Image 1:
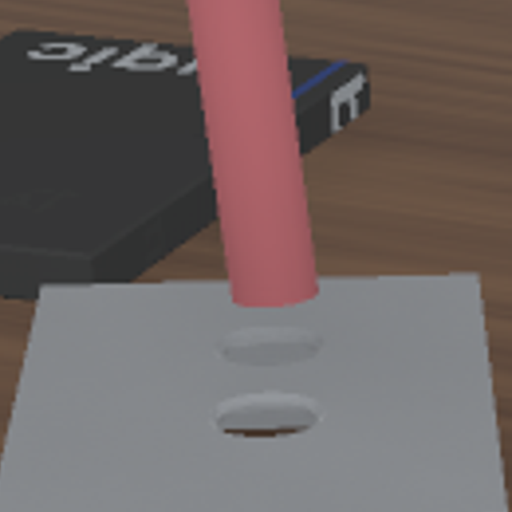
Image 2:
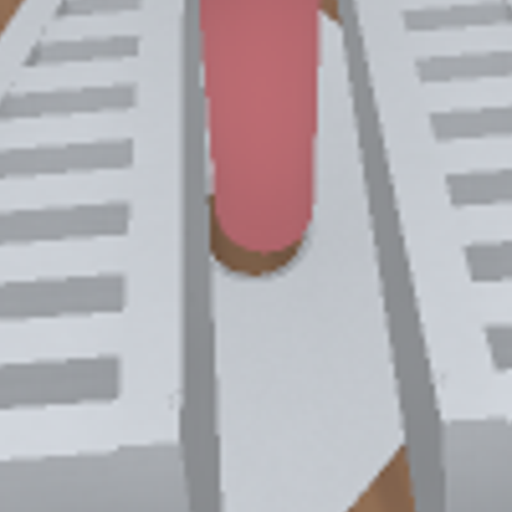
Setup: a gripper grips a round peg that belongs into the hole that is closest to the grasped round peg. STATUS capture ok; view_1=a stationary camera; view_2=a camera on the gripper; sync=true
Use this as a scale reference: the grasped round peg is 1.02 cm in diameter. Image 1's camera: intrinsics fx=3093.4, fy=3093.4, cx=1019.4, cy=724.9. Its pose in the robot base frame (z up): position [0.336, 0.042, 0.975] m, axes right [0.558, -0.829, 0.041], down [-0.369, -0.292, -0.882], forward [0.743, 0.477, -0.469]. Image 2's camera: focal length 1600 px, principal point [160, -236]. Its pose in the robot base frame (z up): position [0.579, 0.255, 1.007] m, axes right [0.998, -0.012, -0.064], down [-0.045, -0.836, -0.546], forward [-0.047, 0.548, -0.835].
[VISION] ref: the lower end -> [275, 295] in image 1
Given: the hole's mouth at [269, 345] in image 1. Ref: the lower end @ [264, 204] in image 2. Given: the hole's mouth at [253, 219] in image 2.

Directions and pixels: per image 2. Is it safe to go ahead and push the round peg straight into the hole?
Not yet. Swing the round peg's top 5.7° toward the camera, pivoting on its lower end. Move the round peg 1.2 mm left. Then slide it straight in.
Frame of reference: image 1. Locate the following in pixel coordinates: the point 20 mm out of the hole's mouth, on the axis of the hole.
[257, 185]
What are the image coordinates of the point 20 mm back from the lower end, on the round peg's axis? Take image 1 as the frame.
[251, 129]
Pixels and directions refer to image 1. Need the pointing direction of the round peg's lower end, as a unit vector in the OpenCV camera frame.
[0.04, 0.91, 0.42]
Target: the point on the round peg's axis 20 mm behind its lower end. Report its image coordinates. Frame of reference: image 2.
[262, 116]
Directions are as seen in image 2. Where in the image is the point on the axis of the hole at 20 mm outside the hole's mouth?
[249, 155]
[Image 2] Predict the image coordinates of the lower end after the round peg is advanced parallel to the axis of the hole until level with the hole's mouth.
[264, 222]
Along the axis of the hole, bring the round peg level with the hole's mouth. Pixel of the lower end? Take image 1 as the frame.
[279, 343]
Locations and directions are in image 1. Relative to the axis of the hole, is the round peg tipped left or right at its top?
Left
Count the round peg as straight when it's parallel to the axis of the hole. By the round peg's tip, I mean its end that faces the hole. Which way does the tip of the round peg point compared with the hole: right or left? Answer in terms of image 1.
Right
